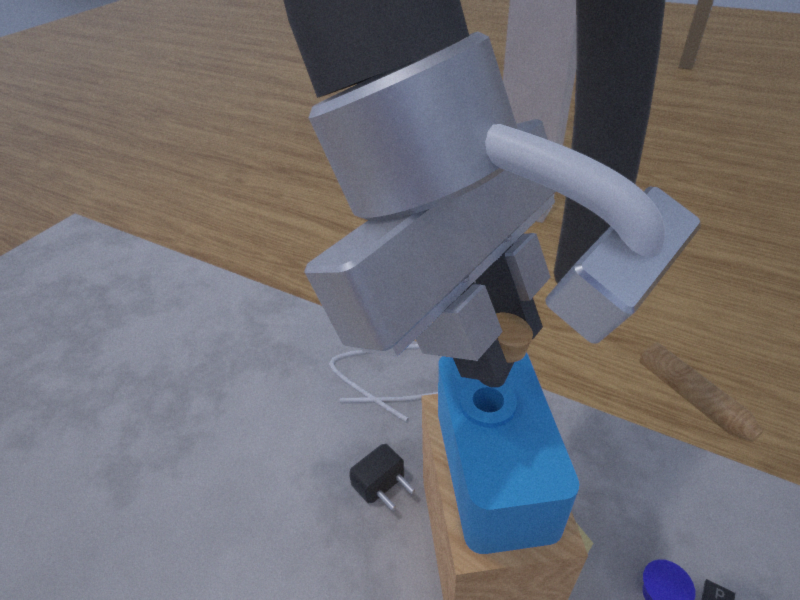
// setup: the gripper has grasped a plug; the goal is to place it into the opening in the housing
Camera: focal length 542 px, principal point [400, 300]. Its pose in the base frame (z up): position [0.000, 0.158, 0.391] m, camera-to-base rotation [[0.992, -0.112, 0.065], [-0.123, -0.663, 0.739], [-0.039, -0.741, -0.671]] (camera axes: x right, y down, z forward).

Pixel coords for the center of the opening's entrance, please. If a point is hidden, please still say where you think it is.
[488, 399]
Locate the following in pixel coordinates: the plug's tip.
[491, 376]
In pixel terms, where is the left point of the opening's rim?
[472, 397]
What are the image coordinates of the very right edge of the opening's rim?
[504, 401]
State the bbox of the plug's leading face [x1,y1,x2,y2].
[476, 365, 505, 387]
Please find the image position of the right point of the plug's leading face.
[505, 380]
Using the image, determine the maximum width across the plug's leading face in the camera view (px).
30
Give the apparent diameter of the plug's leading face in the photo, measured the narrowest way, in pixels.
20
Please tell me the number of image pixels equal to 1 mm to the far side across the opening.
1.5
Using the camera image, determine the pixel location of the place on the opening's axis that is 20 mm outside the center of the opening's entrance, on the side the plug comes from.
[491, 374]
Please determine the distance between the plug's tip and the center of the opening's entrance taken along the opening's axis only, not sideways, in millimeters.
22
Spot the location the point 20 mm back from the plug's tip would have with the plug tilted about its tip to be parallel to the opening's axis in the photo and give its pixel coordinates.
[494, 348]
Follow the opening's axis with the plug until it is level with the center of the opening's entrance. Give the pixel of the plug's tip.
[487, 404]
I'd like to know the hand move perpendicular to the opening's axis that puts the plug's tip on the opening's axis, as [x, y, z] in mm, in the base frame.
[0.9, 2.8, 0.0]
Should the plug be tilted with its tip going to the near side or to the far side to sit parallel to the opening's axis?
far side
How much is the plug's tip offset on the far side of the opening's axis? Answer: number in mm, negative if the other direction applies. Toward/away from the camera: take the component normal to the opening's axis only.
-3
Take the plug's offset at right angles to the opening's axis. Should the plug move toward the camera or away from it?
away
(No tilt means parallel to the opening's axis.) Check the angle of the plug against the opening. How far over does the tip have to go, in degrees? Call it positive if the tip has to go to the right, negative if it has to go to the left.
+9.8°
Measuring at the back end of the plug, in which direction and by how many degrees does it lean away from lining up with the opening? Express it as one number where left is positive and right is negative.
-9.8°
